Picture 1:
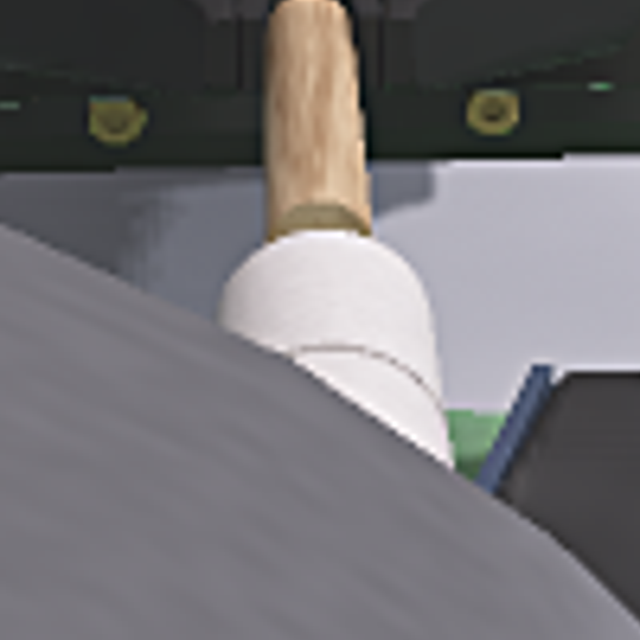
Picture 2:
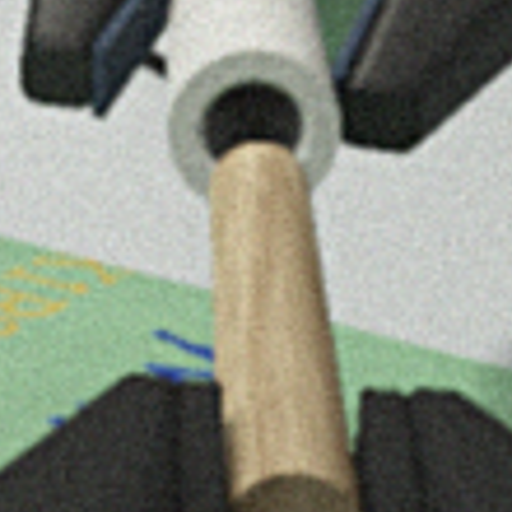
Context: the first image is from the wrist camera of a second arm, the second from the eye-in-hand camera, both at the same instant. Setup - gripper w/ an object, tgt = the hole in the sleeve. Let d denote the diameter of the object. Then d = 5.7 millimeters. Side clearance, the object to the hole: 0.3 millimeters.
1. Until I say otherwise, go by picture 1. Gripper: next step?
It's lined up and straight, so guide it straight in.
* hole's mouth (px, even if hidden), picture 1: [323, 331]
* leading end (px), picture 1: [319, 251]
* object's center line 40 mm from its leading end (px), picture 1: [310, 49]
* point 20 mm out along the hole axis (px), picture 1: [317, 200]
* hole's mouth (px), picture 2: [253, 132]
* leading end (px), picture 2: [259, 191]
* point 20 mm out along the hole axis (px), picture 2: [264, 240]
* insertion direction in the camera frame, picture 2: [0.03, -0.29, 0.96]
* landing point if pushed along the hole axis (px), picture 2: [253, 132]
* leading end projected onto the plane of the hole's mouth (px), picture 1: [323, 331]
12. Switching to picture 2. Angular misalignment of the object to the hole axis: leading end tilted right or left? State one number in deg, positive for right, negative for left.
0
